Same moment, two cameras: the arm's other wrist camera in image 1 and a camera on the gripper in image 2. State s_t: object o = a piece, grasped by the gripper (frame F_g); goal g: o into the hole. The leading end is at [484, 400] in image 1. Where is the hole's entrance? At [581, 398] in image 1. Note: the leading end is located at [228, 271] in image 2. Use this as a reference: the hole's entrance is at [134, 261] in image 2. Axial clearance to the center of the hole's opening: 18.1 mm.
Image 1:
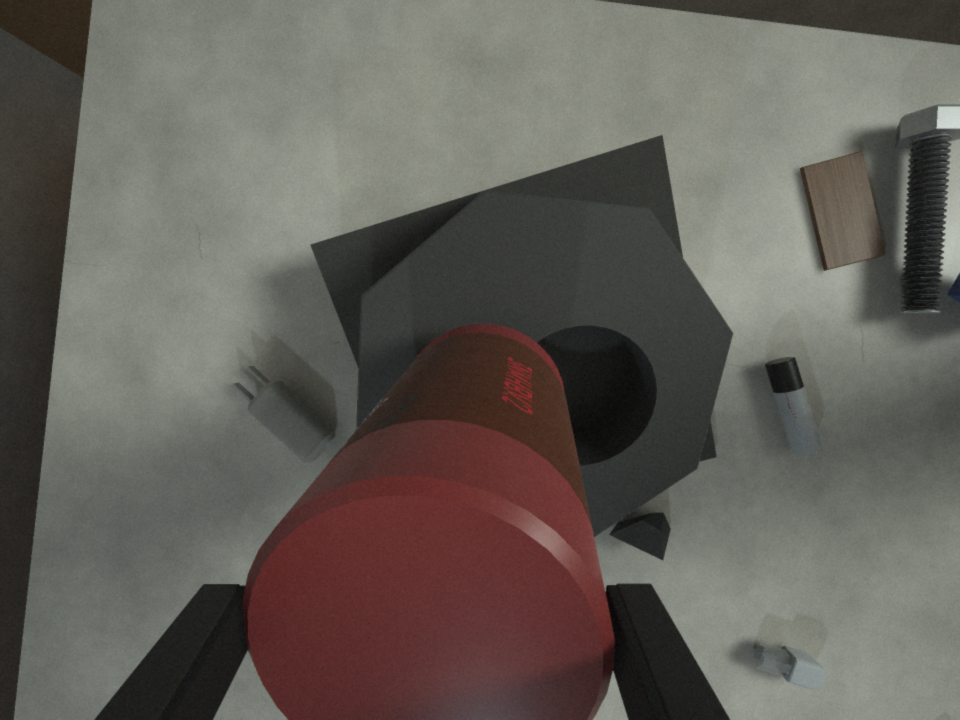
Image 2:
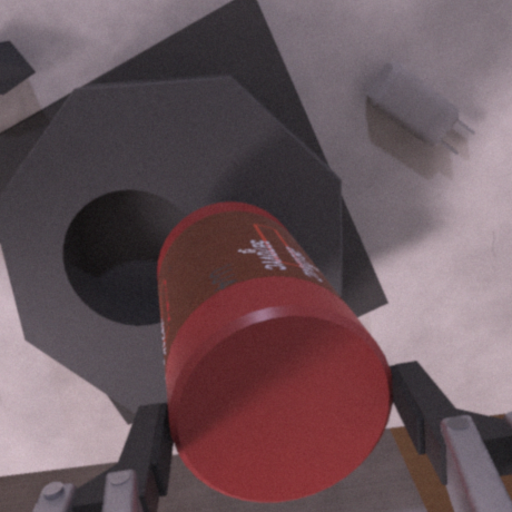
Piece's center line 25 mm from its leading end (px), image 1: [478, 425]
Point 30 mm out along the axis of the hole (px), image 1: [599, 429]
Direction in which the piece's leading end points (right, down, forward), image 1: [0.10, -0.27, 0.96]
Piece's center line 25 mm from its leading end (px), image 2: [236, 292]
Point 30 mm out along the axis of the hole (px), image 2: [125, 283]
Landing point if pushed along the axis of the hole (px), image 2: [228, 259]
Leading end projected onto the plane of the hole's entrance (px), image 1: [483, 383]
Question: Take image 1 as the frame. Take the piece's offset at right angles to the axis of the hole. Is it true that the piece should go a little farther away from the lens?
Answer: Yes
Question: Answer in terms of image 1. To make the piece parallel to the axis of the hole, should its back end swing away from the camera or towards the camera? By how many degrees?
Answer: 4° away
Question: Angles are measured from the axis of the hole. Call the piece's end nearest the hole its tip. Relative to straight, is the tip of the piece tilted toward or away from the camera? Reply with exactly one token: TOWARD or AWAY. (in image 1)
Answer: AWAY
